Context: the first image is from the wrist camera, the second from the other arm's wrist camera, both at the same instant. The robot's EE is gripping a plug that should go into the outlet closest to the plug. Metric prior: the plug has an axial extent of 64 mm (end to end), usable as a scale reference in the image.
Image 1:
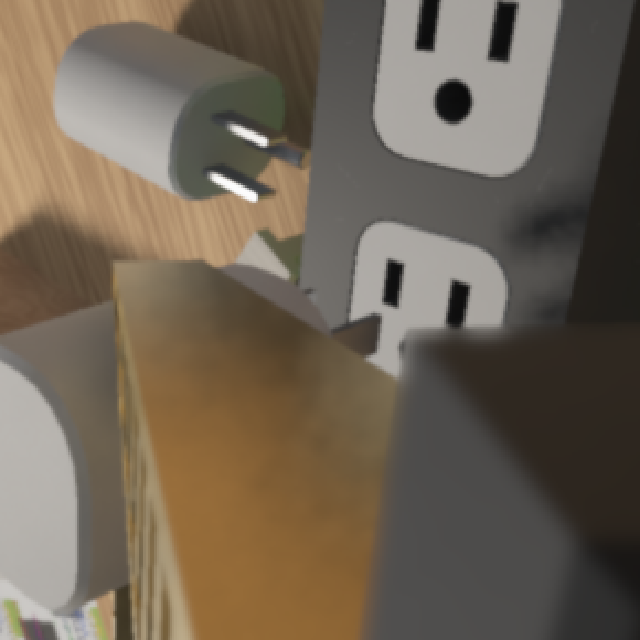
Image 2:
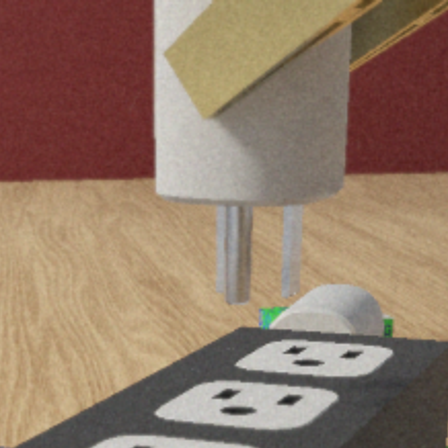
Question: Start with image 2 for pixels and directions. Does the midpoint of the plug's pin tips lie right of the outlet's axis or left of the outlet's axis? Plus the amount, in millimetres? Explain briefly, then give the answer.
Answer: Tip at (248, 297), outlet at (249, 403)
Gap along the axis ≈ 19.5 mm
Pushed straight in, it lands at (247, 402)
Its miss has a component of 2.1 px left
Scale that way ≈ 5.34 px/mm
Offset = 2.1 / 5.34 = 0.4 mm
Answer: Left, 0.4 mm

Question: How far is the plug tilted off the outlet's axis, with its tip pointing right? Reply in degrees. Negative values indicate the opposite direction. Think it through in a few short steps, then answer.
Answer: Tip at (248, 297)
30 mm back along its center line: (252, 124)
If it were straight, that would be at (250, 124)
The difference has a component of 1.7 px right
At about 5.76 px/mm, that's 1.7 / 5.76 = 0.3 mm
Its back end leans asin(0.3 / 30) = 1° that way, so its tip points left
Answer: -1

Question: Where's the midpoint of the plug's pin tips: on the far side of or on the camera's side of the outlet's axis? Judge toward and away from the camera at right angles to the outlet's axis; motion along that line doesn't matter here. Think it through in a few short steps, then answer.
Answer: Image 2: tip at (248, 297), outlet at (249, 403)
Image 1: tip at (340, 348), outlet at (420, 322)
Let g be the gap along the axis, d the offset away from image 2's camera, and s the offset to the right in image 2
s ≈ -0.4 mm
In image 2 it looks 19.1 mm out along the axis: 0.97 g + 0.25 d = 19.1
In image 1 it looks -0.8 mm across the axis (down is positive): -0.95 d + 0.3 s = -0.8
Solving: g = 19.5 mm, d = 0.7 mm
Answer: Far side
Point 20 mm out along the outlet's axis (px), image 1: (341, 353)
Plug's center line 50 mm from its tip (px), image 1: (97, 447)
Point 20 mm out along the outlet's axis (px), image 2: (250, 295)
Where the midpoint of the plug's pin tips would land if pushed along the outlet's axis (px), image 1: (417, 318)
